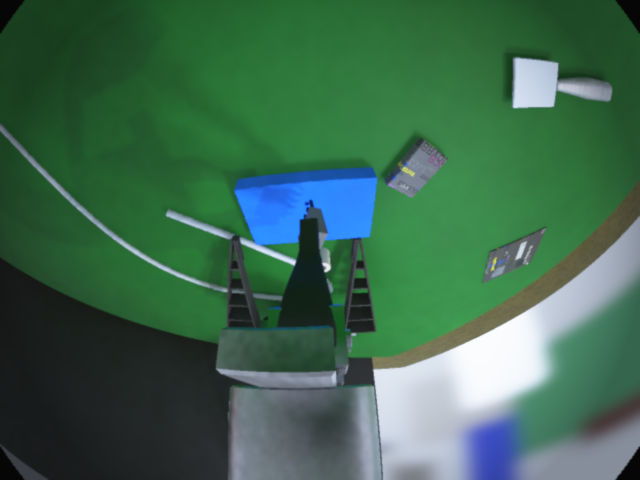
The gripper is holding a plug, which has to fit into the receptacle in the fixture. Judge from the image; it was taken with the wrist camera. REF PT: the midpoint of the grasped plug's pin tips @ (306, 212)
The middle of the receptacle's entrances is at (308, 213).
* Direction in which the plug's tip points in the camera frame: [-0.17, -0.70, 0.70]
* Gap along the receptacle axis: 7 mm
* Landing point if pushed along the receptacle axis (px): (306, 203)

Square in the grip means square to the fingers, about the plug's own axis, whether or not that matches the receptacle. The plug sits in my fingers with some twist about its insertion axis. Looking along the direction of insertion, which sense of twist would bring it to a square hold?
Counterclockwise

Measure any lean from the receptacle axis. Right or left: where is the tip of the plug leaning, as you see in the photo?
left

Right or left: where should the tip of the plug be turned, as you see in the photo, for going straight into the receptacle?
right

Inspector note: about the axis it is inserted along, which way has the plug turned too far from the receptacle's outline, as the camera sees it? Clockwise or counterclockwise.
clockwise

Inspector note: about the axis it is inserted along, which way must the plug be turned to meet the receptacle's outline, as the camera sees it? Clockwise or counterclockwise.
counterclockwise

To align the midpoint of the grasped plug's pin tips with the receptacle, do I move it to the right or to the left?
Right

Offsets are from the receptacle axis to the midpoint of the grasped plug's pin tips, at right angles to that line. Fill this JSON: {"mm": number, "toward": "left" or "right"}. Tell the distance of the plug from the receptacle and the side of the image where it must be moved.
{"mm": 1, "toward": "right"}

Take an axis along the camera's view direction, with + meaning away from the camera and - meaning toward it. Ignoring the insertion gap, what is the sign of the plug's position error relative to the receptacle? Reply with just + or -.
-
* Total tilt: 9.1°
